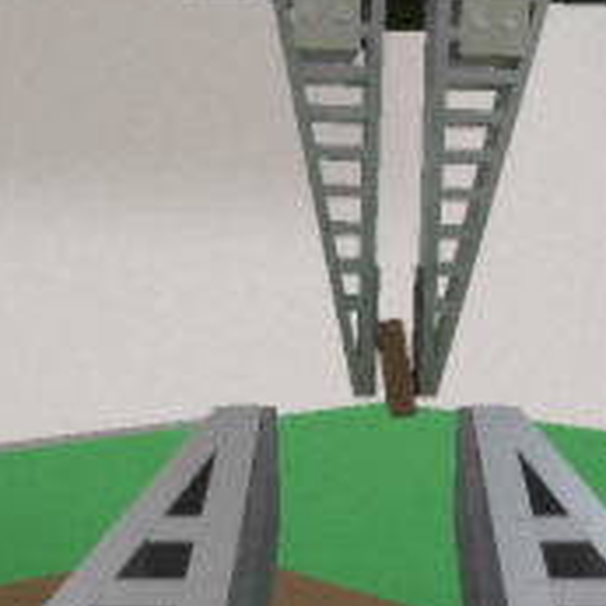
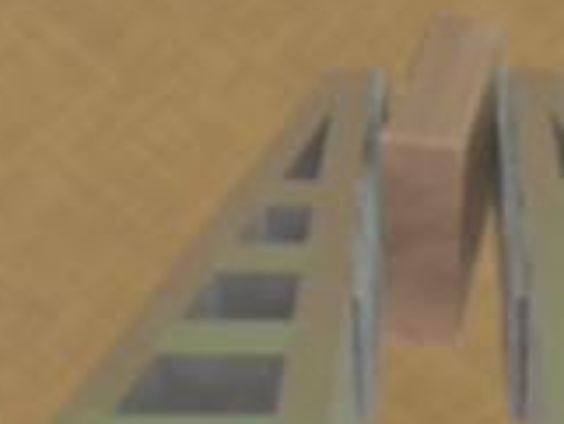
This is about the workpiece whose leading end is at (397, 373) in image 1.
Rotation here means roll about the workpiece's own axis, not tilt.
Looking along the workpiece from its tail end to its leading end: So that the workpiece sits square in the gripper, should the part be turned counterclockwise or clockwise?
Counterclockwise
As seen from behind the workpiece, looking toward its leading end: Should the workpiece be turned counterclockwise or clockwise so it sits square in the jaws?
Counterclockwise
